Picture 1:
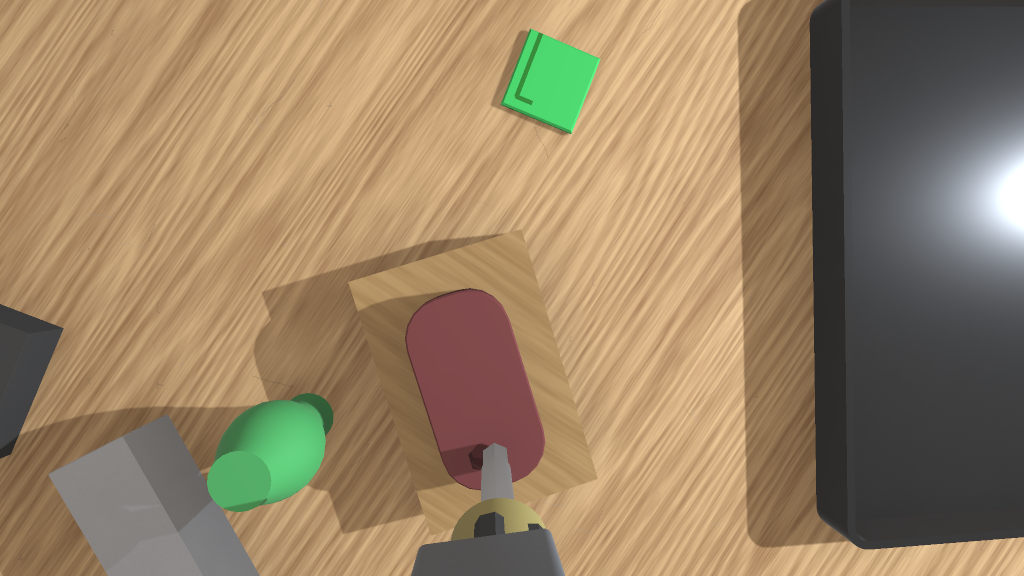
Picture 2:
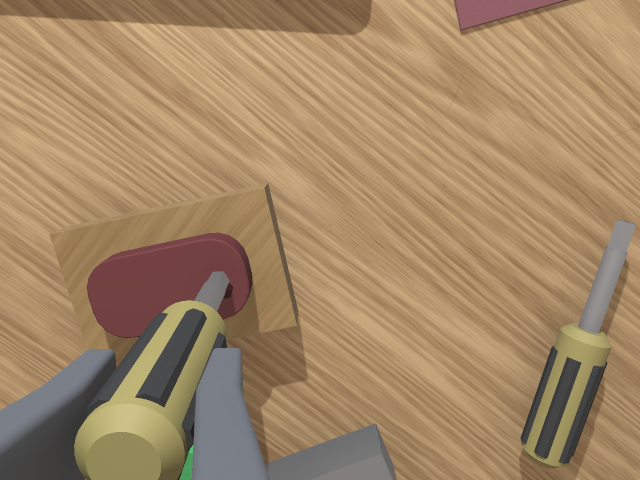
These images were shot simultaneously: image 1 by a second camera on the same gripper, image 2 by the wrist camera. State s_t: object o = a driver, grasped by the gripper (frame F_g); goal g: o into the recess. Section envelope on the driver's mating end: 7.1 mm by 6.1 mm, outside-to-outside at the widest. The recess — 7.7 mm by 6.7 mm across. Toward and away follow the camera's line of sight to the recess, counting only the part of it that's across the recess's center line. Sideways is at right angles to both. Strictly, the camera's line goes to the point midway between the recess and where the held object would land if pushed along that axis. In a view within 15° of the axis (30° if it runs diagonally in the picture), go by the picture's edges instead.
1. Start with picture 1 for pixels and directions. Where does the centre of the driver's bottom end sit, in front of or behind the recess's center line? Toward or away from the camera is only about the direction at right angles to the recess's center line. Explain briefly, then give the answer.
Picture 1: tip at (495, 455), recess at (482, 457)
Picture 2: tip at (218, 280), recess at (221, 289)
Let g be the gap along the axis, d the offset away from picture 1's camera, and s the offset to the right in picture 1
s ≈ 3.3 mm
In picture 1 it looks -0.4 mm out along the axis: 0.34 g + 0.94 d - 0.03 s = -0.4
In picture 2 it looks -2.0 mm out along the axis: 0.34 g - 0.45 d - 0.83 s = -2.0
Solving: g = 1.2 mm, d = -0.7 mm
Answer: In front
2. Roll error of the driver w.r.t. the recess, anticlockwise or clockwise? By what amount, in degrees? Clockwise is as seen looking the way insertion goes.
Clockwise, 12°
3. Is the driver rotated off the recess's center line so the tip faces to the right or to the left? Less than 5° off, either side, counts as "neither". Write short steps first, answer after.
Tip at (495, 455)
30 mm back along its center line: (497, 510)
If it were straight, that would be at (500, 508)
The difference has a component of 2.8 px to the left
At about 4.93 px/mm, that's 2.8 / 4.93 = 0.6 mm
Its rear end leans asin(0.6 / 30) = 1° that way, so its tip points to the right
Answer: neither
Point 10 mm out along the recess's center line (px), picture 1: (483, 472)
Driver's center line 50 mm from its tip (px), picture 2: (185, 345)
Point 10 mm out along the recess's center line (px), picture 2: (216, 299)
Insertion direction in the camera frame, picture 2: [-0.01, -0.21, 0.98]
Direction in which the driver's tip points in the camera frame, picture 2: [-0.02, -0.23, 0.97]
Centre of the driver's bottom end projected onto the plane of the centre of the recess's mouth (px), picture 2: (219, 279)
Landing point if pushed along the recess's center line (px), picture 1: (495, 453)
